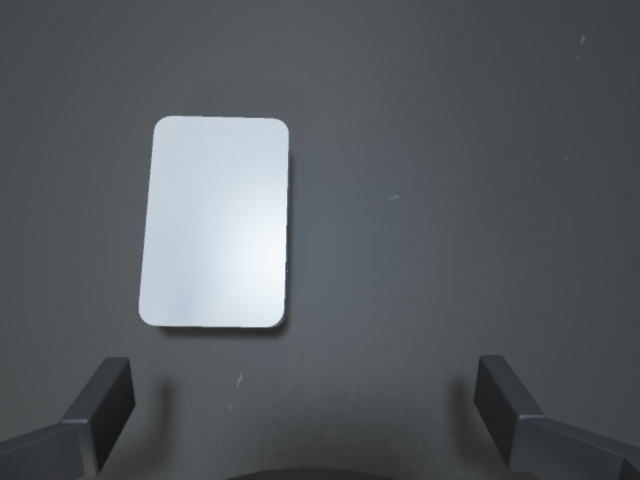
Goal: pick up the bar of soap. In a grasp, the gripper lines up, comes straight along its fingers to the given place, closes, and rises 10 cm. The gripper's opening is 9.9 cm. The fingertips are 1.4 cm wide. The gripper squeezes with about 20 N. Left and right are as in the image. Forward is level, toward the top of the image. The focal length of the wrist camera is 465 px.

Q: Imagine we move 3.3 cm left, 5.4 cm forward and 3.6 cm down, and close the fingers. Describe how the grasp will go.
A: It's held firmly, and lifts cleanly.

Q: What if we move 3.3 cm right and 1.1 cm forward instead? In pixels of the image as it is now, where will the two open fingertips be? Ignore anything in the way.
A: (250, 342) and (582, 341)
